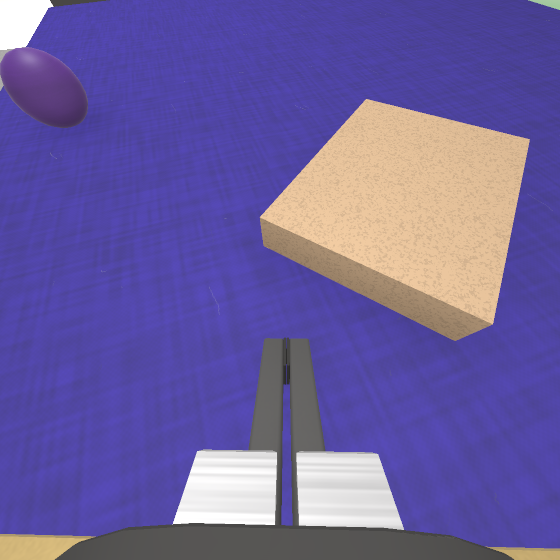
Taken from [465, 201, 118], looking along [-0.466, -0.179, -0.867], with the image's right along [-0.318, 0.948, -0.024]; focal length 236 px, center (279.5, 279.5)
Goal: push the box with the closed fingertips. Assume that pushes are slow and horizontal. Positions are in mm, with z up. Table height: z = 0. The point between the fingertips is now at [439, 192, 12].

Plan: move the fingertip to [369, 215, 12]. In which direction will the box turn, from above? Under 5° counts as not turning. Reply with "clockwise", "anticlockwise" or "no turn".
no turn

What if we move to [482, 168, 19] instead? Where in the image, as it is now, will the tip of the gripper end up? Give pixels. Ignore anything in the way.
[183, 433]

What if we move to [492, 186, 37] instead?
[201, 508]

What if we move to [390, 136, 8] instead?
[222, 240]

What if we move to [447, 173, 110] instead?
[41, 73]

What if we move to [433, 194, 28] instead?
[295, 321]
